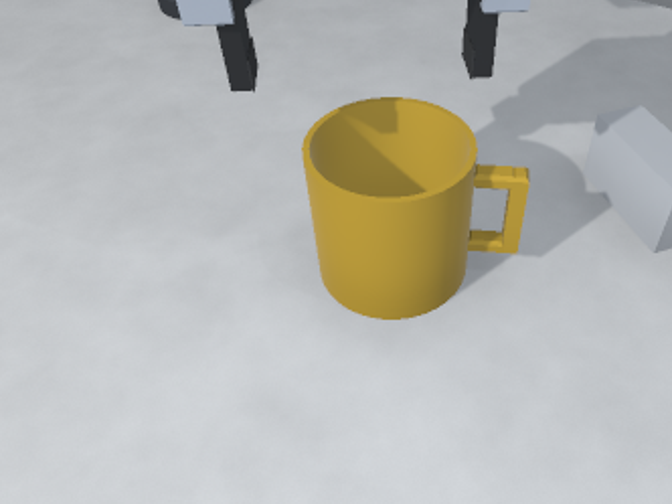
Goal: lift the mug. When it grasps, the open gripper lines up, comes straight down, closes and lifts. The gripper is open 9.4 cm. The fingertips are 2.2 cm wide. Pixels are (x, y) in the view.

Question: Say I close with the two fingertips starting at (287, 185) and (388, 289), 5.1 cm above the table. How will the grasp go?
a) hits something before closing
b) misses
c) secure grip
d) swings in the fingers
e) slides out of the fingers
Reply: e
